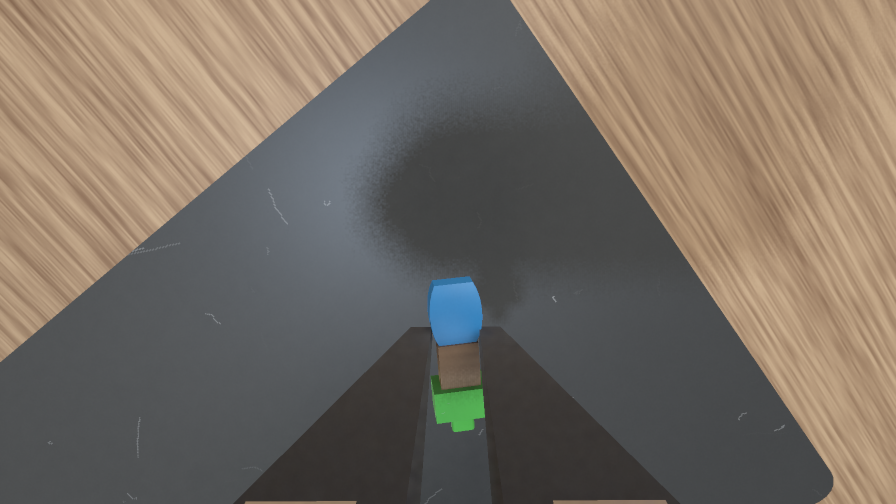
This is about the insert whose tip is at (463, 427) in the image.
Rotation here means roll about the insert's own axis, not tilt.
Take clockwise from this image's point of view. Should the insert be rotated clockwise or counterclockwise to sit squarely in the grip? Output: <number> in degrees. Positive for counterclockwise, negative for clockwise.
-7.8
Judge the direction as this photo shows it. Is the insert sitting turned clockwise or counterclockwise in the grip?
counterclockwise
